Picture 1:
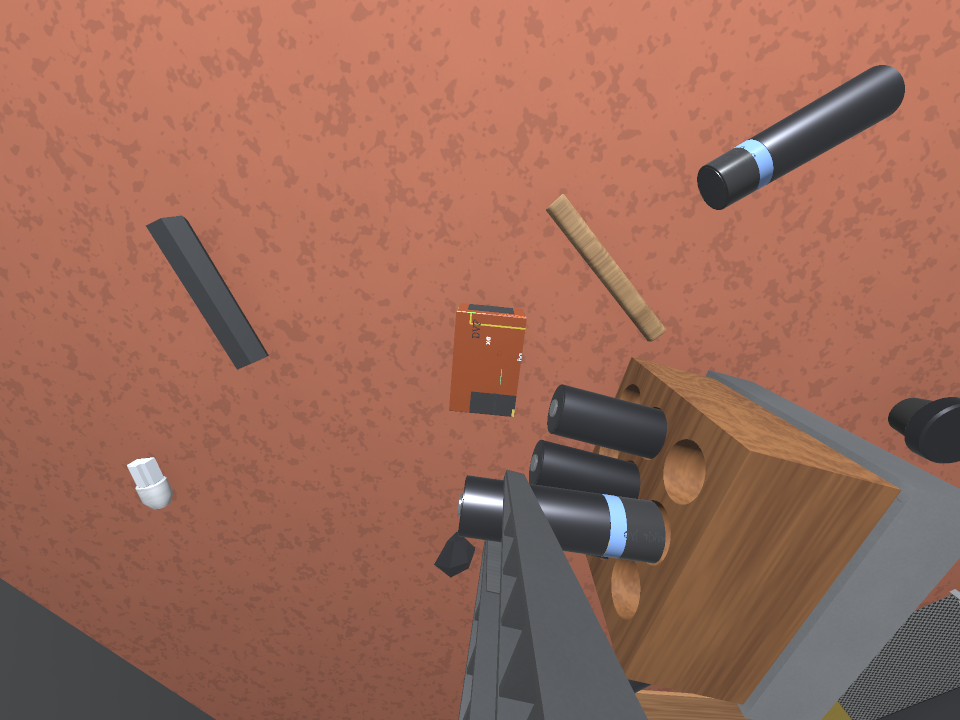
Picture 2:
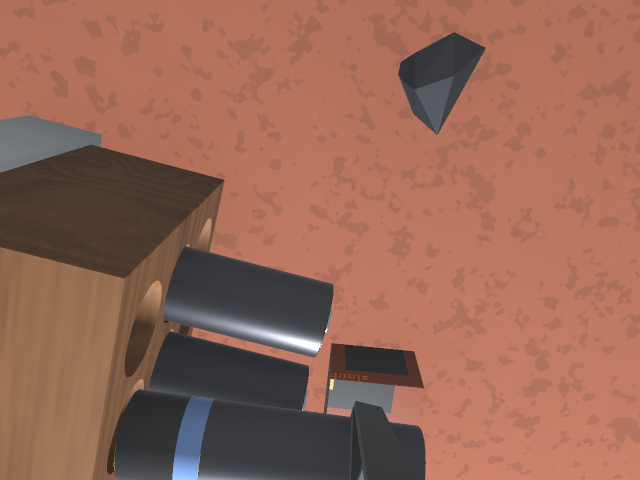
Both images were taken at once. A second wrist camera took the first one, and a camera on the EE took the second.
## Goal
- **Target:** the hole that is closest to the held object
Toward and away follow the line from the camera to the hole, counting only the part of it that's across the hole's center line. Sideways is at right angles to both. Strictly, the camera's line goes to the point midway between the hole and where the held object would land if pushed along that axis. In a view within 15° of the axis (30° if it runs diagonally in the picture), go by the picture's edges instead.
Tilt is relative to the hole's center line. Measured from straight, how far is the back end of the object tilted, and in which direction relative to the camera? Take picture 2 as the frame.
4°, toward the camera

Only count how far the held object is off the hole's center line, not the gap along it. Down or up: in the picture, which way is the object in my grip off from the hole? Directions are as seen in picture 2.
down

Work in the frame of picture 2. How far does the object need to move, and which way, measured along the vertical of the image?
1.6 mm toward the top

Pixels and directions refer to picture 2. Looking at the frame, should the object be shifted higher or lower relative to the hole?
Higher

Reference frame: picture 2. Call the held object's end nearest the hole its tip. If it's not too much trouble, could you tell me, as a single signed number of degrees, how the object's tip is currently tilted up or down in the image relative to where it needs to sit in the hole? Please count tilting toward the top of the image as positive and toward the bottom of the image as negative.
-6°
